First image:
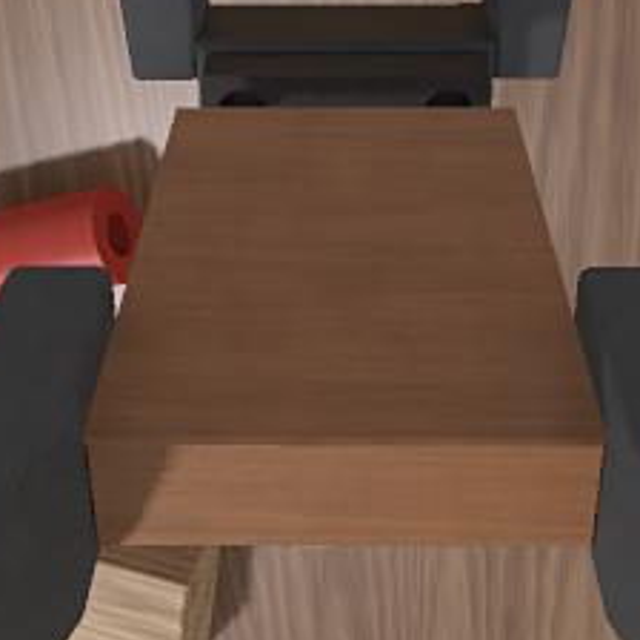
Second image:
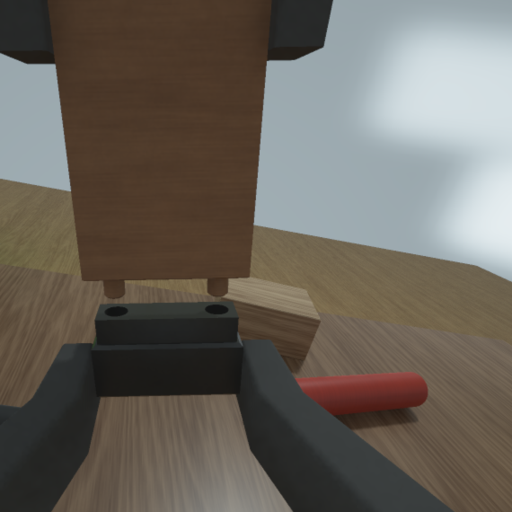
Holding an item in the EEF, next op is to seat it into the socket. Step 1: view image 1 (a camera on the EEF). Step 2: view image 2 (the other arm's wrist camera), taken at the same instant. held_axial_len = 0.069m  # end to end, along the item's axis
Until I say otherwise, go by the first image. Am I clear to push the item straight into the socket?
Yes. It's lined up and straight, so slide it straight in.

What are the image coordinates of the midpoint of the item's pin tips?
(345, 127)

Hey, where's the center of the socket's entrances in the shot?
(345, 112)

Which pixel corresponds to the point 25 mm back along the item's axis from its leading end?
(344, 223)

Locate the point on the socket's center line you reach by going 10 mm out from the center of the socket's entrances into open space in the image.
(345, 145)

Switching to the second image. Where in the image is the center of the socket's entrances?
(166, 310)

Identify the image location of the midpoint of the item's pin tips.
(166, 294)

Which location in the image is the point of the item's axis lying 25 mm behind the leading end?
(164, 195)

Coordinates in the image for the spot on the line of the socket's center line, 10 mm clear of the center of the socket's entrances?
(165, 274)

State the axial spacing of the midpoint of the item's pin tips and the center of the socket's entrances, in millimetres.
4.5

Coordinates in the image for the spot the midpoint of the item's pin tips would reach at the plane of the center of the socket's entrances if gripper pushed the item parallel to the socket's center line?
(166, 310)

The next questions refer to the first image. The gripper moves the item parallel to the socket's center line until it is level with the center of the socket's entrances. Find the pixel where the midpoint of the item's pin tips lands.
(345, 112)
